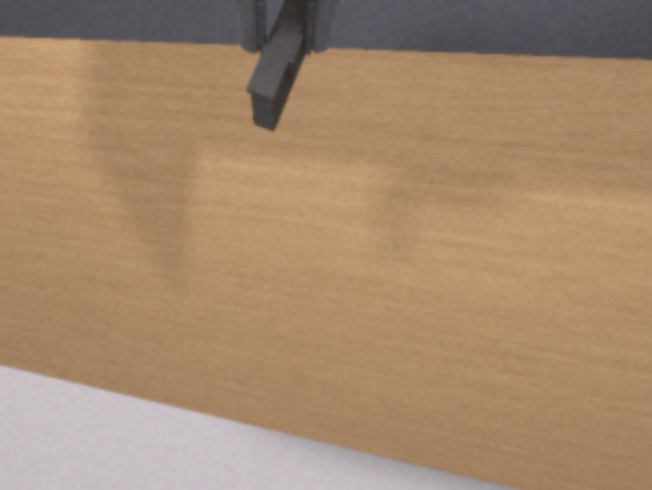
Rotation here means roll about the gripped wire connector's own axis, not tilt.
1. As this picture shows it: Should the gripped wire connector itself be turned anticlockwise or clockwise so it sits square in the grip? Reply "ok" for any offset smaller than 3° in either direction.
Anticlockwise

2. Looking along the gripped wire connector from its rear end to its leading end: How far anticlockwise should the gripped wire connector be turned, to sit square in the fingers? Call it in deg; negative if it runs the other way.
21

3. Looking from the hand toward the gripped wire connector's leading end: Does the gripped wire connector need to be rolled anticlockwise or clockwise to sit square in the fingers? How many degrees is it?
21° anticlockwise
